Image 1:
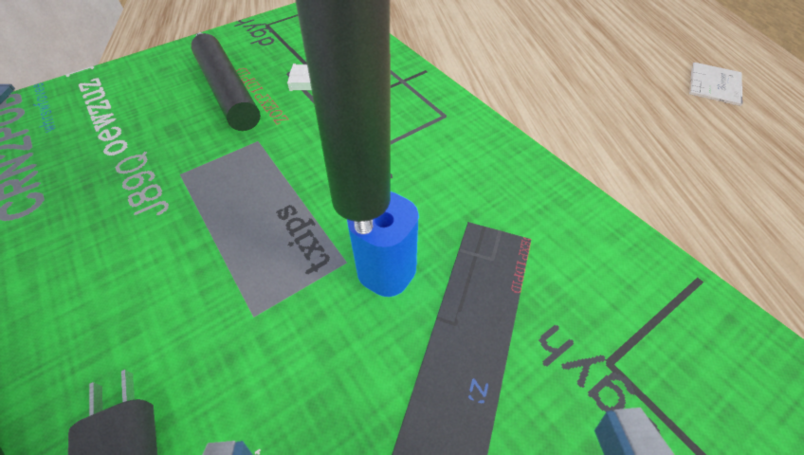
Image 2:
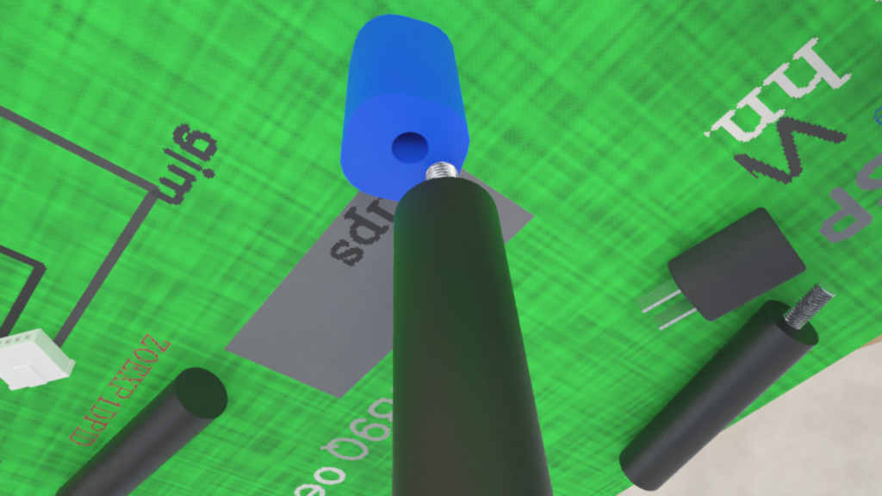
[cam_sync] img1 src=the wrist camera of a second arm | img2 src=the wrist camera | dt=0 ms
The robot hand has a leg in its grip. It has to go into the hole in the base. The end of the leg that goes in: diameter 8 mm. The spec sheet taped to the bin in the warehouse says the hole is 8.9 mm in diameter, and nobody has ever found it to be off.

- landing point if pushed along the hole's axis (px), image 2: [441, 171]

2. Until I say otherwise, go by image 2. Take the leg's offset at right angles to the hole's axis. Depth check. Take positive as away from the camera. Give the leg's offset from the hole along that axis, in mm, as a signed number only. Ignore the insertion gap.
+7.2

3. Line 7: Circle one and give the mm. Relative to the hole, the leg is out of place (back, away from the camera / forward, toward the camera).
Back, away from the camera, 7.2 mm
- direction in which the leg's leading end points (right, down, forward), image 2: [-0.04, -0.62, 0.78]
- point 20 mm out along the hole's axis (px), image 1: [382, 189]
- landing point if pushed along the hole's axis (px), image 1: [364, 229]
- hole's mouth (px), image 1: [384, 219]
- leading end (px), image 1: [363, 227]
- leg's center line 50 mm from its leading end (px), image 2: [455, 317]

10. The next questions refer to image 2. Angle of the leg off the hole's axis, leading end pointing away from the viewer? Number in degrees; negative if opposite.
+2
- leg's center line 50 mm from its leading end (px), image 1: [355, 138]
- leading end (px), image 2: [441, 175]
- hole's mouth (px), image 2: [410, 148]
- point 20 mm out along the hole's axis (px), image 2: [412, 196]

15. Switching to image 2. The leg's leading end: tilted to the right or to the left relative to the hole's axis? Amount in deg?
right, 1 degree

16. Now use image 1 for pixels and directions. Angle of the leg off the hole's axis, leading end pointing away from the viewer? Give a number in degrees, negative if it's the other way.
0
